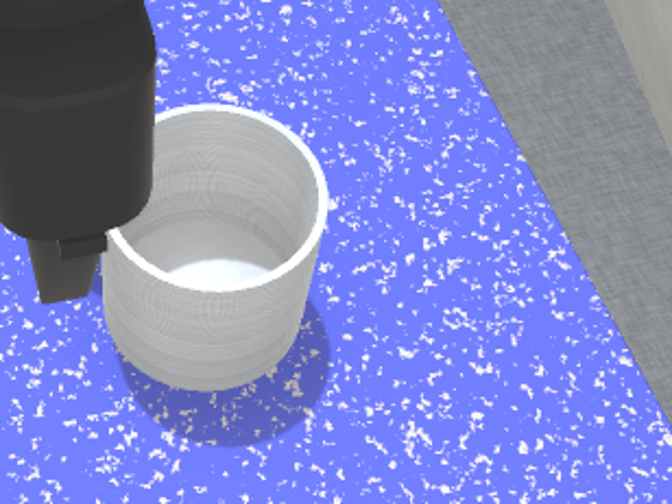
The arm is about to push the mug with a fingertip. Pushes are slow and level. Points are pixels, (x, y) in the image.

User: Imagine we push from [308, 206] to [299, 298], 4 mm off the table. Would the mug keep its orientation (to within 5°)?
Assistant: No.
